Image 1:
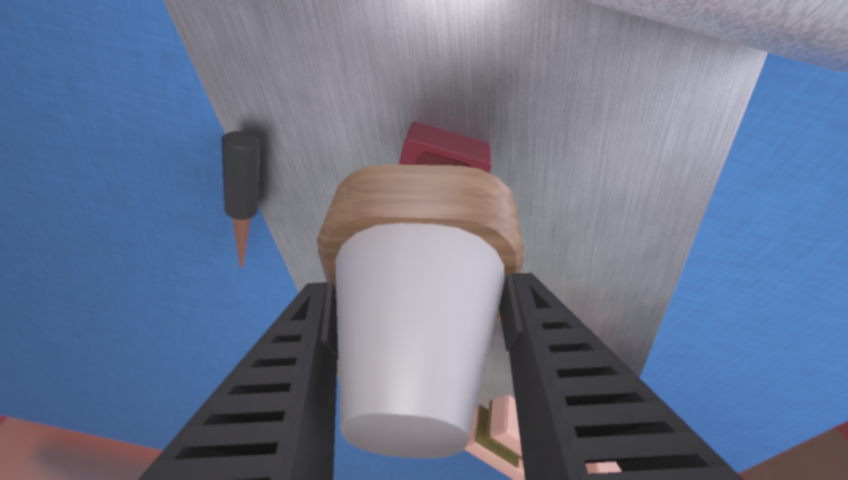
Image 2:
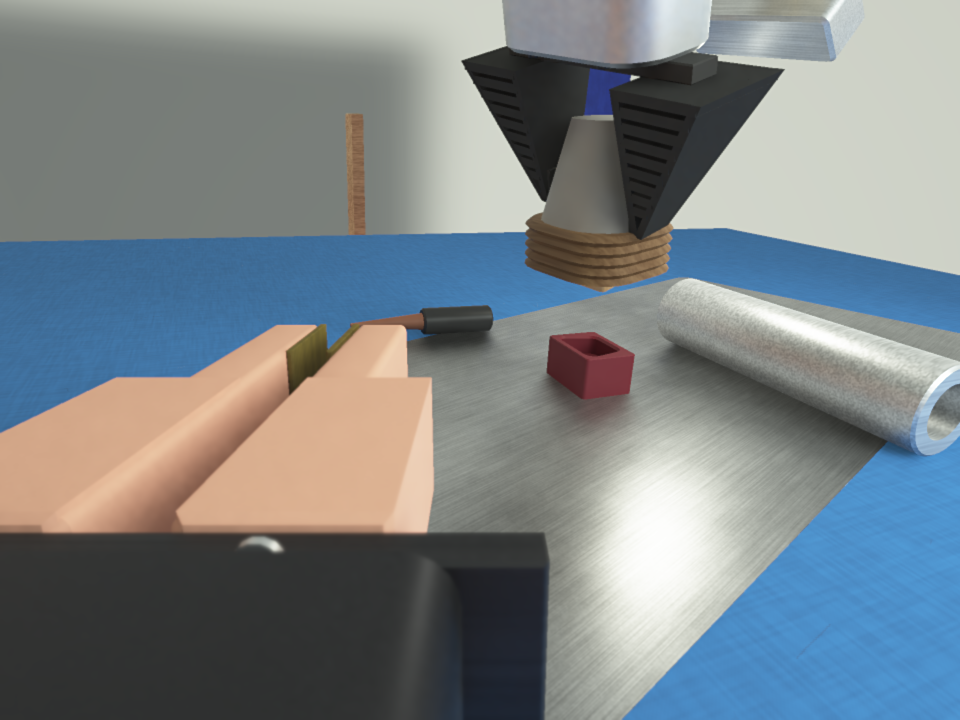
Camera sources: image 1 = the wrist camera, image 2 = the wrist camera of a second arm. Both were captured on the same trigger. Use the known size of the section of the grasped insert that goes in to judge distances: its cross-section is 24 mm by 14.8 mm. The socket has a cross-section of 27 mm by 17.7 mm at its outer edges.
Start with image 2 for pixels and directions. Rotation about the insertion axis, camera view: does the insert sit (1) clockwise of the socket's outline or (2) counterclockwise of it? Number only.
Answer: 2
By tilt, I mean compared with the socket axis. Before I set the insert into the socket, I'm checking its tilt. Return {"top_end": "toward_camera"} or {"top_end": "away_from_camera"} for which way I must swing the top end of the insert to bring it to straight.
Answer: {"top_end": "away_from_camera"}
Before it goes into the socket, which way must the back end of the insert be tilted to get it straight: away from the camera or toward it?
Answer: The back end must be tilted 6° away from the camera.
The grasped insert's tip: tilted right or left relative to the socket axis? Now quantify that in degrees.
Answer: 2° right
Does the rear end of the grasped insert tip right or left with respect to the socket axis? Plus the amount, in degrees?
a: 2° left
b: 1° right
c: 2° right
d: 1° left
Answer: a
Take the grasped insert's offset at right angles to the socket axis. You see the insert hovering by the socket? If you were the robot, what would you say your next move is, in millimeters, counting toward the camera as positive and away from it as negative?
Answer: +2 mm
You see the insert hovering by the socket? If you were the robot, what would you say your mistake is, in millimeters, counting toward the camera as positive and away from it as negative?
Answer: -2 mm
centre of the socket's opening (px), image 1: (440, 179)
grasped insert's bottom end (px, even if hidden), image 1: (425, 219)
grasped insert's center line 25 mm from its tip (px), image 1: (420, 276)
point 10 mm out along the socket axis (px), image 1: (438, 192)
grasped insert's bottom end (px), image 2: (593, 282)
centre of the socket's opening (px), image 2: (590, 344)
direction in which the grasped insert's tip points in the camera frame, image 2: [0.01, 0.90, 0.44]
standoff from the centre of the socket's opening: 28 mm
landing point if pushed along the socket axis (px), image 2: (587, 342)
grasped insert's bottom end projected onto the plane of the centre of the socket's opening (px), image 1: (433, 178)
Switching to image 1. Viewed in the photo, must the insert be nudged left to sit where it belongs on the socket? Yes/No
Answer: No
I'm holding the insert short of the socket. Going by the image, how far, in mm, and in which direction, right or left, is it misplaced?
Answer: 3 mm, left
